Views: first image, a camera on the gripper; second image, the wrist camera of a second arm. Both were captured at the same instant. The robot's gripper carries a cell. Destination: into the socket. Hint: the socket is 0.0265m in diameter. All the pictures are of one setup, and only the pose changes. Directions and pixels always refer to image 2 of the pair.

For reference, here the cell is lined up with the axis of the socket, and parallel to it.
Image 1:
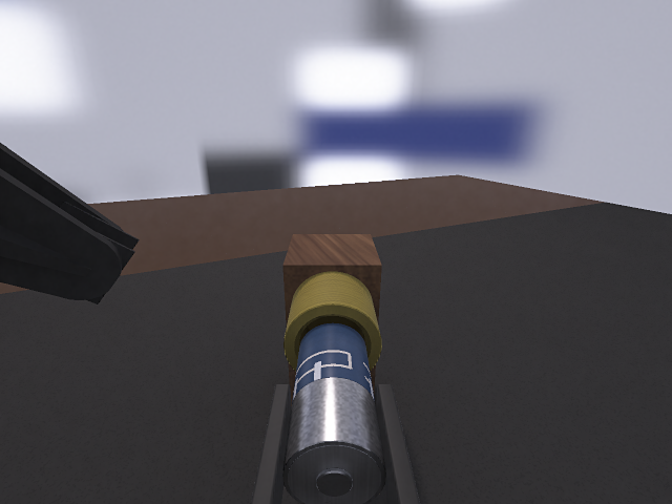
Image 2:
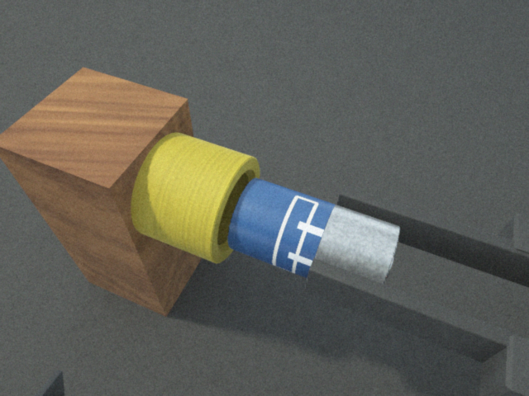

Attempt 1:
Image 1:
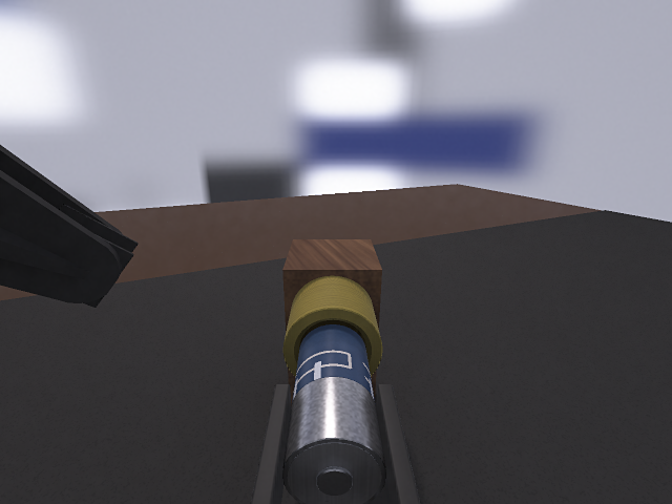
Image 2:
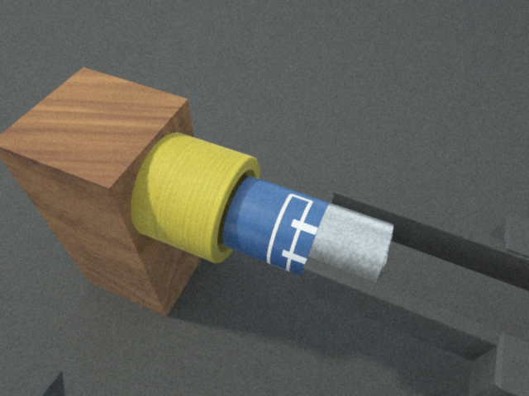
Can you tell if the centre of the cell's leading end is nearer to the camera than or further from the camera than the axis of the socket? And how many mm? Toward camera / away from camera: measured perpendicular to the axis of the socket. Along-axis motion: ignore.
0 mm
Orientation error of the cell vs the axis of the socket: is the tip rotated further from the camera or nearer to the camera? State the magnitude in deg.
0°
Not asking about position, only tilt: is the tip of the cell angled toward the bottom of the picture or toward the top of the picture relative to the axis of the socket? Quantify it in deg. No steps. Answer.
0°
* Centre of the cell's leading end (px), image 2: (238, 211)
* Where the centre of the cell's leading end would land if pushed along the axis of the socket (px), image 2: (237, 211)
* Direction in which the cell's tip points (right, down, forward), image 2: [-0.92, -0.32, 0.23]

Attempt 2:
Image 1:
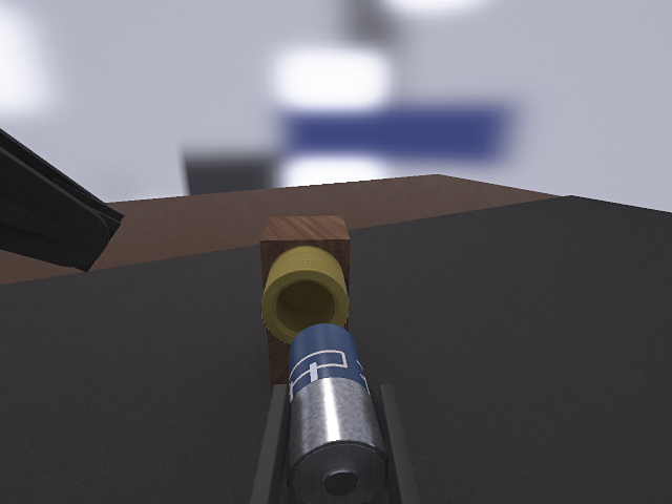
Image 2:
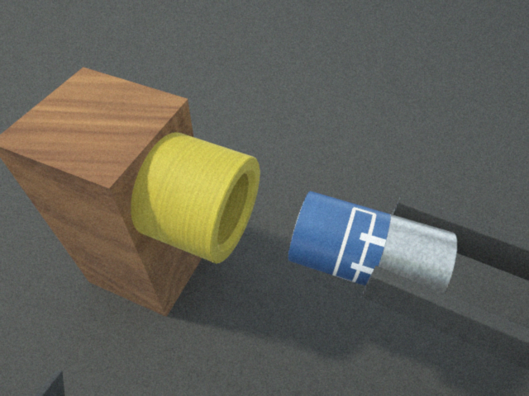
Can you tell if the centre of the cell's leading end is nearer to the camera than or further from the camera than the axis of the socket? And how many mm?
Further, 9 mm
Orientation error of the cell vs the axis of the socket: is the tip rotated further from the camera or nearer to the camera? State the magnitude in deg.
Nearer, 2°
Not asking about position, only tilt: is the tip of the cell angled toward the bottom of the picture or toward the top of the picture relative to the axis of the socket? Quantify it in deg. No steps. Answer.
Down, 3°
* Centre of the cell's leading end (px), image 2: (299, 225)
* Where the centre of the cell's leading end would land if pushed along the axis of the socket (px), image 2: (246, 206)
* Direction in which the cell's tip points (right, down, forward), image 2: [-0.94, -0.28, 0.20]

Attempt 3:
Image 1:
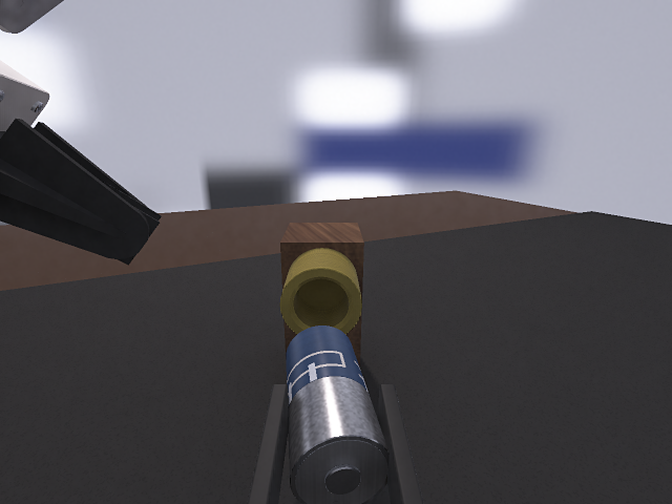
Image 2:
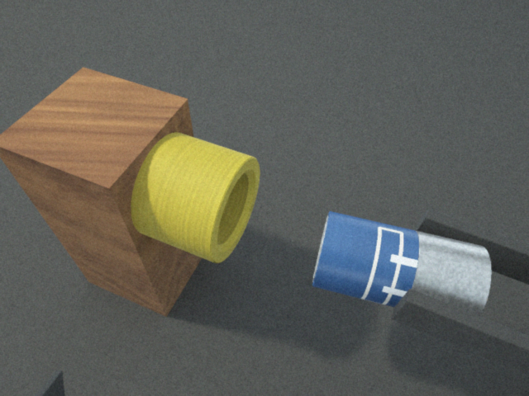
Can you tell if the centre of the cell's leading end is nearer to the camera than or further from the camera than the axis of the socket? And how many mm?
Further, 4 mm
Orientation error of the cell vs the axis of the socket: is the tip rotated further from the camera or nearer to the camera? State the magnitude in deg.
Nearer, 5°
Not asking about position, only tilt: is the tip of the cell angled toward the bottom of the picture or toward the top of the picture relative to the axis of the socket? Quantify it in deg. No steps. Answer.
Down, 7°
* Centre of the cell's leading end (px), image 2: (320, 248)
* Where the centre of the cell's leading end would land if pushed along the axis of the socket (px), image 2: (238, 218)
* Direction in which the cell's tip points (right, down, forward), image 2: [-0.97, -0.22, 0.14]

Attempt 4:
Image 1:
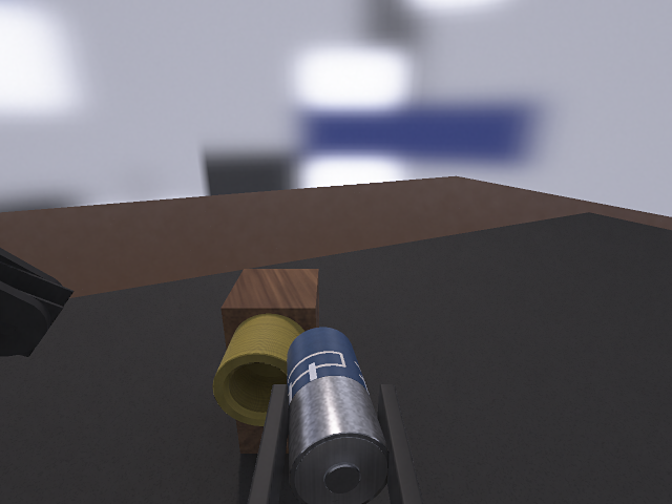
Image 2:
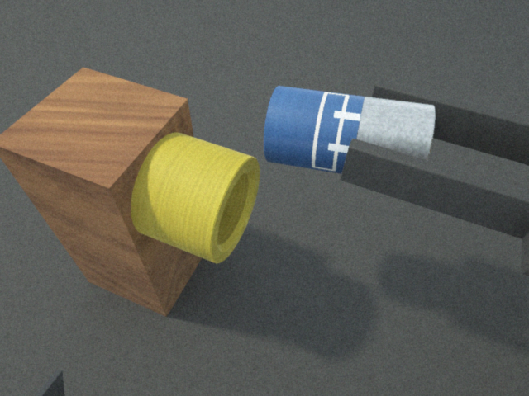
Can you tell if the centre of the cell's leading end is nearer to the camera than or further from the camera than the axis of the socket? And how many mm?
Further, 1 mm
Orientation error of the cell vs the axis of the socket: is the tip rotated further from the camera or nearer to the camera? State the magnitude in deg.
Nearer, 2°
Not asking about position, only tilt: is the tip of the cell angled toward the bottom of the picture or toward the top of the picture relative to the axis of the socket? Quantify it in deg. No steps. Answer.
Down, 9°
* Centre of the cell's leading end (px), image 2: (273, 124)
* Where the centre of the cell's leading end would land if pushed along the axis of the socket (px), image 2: (268, 122)
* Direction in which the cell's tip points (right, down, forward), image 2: [-0.96, -0.18, 0.21]
